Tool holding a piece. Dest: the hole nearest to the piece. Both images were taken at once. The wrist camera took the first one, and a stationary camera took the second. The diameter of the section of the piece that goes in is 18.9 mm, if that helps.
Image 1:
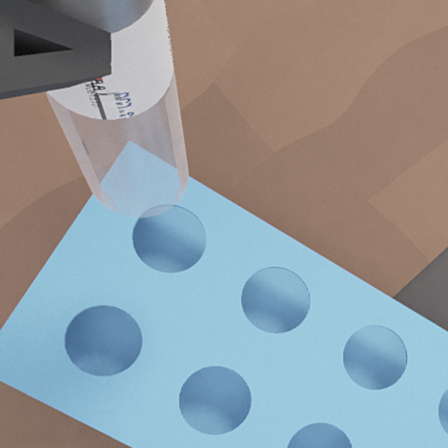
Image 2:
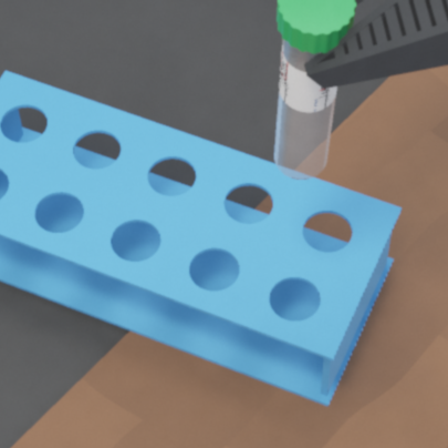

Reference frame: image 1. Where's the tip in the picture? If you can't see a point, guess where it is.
(138, 173)

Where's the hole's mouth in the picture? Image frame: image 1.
(169, 238)

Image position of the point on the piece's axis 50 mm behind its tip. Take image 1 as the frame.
(98, 39)

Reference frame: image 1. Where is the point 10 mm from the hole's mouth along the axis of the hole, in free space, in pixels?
(167, 231)

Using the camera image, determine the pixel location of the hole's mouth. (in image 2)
(294, 298)

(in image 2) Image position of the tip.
(300, 158)

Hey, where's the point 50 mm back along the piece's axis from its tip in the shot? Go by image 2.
(308, 79)

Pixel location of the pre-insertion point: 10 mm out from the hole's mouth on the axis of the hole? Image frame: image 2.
(295, 286)

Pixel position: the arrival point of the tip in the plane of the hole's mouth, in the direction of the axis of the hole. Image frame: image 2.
(293, 287)

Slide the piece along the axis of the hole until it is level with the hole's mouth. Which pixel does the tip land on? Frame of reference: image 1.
(168, 256)

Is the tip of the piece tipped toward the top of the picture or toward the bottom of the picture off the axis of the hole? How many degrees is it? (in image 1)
Down, 6°

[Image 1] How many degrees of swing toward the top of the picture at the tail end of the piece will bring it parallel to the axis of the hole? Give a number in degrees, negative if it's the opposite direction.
-6

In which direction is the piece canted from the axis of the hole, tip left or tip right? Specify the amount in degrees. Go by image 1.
Right, 1°

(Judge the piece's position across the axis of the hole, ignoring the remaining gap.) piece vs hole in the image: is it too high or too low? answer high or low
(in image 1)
low

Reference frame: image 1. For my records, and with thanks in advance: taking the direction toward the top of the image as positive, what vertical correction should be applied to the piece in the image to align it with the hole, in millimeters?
+5 mm
